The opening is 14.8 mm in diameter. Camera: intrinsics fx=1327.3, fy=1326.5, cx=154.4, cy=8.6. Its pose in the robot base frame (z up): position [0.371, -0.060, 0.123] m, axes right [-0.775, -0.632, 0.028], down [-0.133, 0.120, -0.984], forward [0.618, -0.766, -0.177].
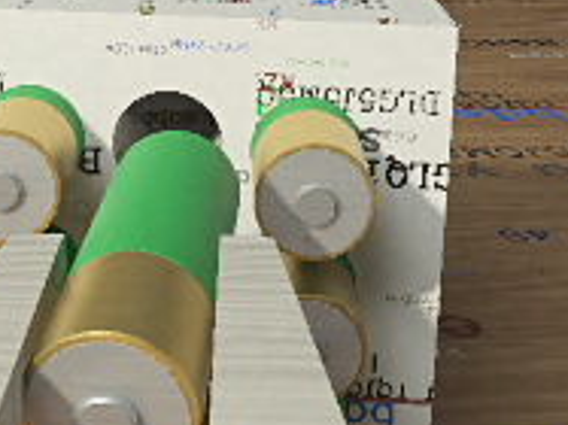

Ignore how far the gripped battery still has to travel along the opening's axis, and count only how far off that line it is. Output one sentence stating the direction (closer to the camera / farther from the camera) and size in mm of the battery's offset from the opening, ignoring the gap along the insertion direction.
The battery is 3.2 mm closer to the camera.
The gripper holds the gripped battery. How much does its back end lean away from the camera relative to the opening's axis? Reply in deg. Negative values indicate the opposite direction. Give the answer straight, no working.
3
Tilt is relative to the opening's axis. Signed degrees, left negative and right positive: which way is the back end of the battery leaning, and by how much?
-3°
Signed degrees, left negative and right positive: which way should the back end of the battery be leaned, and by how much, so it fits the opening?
+3°
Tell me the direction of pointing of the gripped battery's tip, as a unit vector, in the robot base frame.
[0.53, -0.85, 0.04]
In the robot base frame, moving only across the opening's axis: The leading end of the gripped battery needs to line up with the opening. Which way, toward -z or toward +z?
-z
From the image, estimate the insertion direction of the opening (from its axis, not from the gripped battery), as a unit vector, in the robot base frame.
[0.58, -0.82, 0.00]
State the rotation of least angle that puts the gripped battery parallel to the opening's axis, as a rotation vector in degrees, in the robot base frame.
[2, 1, 3]
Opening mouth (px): (167, 144)
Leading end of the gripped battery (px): (177, 190)
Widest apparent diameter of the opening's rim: 111 px
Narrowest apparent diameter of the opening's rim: 106 px
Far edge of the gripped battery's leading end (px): (166, 248)
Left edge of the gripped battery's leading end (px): (114, 177)
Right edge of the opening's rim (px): (222, 154)
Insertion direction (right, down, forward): [0.07, -0.18, 0.98]
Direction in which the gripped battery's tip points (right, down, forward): [0.12, -0.21, 0.97]
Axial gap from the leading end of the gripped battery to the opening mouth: 28.1 mm
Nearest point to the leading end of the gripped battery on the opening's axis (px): (153, 213)
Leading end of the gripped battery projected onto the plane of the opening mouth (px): (187, 124)
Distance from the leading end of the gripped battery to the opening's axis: 3.8 mm
